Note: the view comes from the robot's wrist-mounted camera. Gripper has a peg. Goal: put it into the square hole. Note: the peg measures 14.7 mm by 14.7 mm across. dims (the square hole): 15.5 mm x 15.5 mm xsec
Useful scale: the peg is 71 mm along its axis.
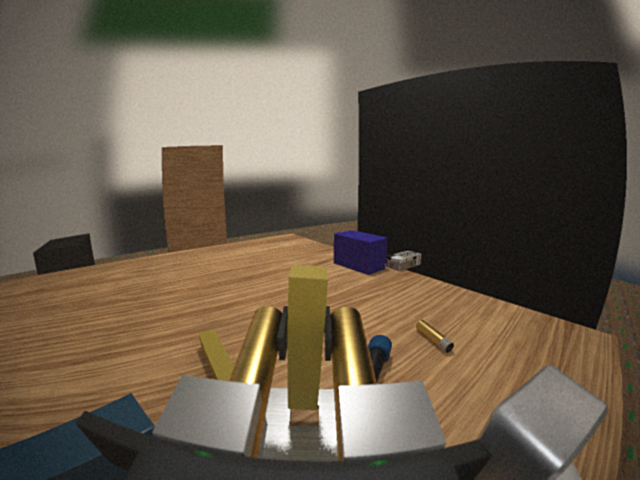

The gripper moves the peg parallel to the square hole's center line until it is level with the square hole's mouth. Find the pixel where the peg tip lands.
(303, 410)
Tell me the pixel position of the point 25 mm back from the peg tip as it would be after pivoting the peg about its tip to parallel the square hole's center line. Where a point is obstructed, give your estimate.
(301, 363)
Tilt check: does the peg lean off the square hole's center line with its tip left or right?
Left
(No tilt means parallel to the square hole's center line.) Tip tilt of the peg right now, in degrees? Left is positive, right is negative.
+3°
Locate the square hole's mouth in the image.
(304, 415)
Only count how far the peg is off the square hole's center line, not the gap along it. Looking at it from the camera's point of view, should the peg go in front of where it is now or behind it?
front
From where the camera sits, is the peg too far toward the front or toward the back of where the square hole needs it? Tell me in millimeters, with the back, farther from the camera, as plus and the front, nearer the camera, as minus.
+4 mm
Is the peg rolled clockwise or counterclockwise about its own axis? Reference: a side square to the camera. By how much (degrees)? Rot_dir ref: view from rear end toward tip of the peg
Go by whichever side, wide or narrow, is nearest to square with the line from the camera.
1° clockwise
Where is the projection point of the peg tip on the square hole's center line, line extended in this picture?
(304, 404)
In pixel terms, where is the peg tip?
(303, 399)
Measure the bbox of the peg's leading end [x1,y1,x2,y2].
[287, 389, 317, 410]
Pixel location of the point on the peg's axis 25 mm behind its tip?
(304, 363)
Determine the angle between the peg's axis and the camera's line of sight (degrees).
44
